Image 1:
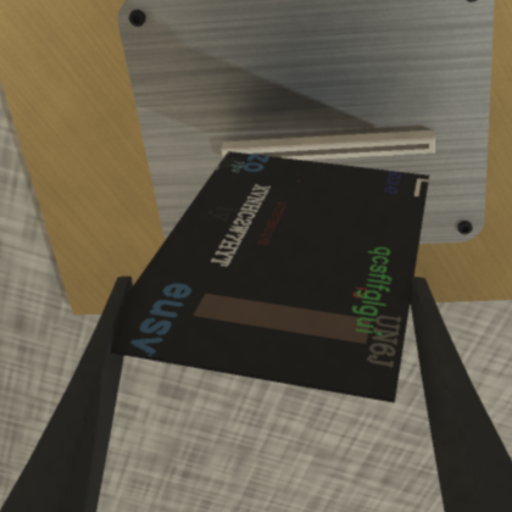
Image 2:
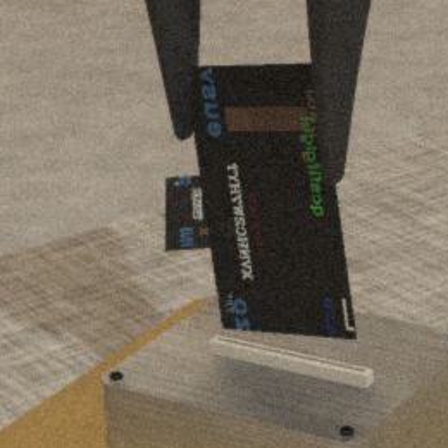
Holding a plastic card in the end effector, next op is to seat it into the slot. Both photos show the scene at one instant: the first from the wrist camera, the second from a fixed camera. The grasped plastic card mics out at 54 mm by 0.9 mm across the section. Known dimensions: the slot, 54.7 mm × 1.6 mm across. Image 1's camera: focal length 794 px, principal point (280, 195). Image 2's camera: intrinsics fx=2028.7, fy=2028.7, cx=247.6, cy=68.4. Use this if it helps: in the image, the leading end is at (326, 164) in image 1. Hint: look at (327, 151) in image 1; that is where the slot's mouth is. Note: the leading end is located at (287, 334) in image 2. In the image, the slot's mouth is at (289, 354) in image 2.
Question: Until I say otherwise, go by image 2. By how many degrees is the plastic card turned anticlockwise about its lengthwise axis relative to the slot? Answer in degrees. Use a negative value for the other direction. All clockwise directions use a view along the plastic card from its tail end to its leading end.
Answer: -6

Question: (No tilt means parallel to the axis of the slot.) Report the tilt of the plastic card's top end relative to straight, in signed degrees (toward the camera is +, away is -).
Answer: -10°

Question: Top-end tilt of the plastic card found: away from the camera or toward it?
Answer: The top end is tilted 10° away from the camera.

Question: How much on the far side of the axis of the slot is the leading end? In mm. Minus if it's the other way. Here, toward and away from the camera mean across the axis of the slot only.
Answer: 0.2

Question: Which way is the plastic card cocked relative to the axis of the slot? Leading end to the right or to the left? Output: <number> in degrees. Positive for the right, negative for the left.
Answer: 4

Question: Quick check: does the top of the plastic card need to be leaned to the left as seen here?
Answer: No.

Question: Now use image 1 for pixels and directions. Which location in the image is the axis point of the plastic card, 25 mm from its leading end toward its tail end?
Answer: (307, 208)

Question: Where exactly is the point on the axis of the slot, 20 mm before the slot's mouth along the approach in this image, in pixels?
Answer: (326, 190)

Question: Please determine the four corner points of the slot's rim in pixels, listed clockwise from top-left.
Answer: (230, 154), (426, 143), (426, 148), (230, 159)

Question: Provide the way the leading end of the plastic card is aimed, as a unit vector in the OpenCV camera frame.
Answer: [0.23, -0.45, 0.86]

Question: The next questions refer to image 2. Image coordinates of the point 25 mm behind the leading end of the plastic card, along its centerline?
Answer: (276, 256)

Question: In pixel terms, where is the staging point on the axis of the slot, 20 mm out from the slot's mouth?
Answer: (285, 295)

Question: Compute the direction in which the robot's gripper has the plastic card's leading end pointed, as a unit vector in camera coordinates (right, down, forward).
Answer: [0.14, 0.98, 0.13]

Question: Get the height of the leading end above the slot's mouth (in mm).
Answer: 6.9 mm

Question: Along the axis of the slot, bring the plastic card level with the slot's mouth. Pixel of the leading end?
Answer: (289, 353)

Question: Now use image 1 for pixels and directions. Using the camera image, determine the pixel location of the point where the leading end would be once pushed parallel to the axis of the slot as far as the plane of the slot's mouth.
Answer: (326, 151)

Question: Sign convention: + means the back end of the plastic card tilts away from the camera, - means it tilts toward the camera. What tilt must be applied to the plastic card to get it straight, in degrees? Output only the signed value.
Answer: +5

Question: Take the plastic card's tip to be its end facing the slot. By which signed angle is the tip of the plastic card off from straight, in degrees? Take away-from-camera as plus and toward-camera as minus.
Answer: +5°
